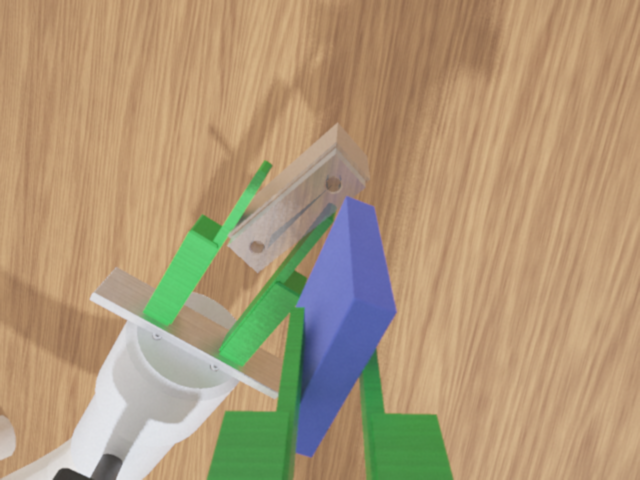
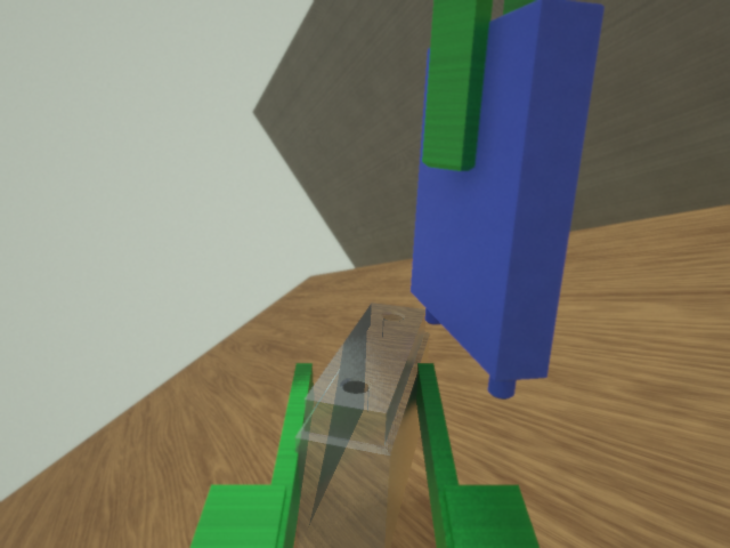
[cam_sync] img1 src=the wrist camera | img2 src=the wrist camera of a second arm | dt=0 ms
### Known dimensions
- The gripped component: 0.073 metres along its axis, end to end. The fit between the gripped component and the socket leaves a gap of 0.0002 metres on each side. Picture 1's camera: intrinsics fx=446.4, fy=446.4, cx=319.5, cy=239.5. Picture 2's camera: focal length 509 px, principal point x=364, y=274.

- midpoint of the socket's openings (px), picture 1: x=293, y=217
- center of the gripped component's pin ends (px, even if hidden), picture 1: x=331, y=253
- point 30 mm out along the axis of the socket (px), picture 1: x=284, y=255
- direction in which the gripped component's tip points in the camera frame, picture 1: [0.03, -0.45, 0.89]
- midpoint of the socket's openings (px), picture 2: x=377, y=345
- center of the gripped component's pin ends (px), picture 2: x=462, y=352
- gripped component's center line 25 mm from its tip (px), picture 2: x=472, y=254
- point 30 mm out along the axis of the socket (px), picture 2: x=382, y=231
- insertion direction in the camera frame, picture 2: [-0.03, 0.95, 0.30]
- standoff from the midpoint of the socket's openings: 0.9 mm
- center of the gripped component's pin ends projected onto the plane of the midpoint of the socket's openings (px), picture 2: x=462, y=355
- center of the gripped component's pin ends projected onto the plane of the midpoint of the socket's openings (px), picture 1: x=331, y=252

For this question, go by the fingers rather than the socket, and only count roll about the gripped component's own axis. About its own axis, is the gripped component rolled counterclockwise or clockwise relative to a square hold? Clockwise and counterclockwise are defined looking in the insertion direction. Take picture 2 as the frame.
clockwise

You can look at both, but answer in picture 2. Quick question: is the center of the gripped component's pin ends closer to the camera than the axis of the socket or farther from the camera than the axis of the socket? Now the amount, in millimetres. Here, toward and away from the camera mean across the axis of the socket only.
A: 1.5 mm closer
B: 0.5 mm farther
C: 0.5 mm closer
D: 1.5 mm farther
A

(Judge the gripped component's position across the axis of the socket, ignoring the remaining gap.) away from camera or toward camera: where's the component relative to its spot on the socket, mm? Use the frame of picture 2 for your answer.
toward camera, 1.5 mm

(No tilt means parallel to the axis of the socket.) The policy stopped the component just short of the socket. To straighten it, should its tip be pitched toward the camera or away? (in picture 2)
Its tip should be pitched away from the camera.

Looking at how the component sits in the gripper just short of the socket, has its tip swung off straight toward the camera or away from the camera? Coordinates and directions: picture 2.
Its tip has swung 2° toward the camera.

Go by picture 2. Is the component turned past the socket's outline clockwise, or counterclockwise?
counterclockwise

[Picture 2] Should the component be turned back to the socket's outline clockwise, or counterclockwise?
clockwise
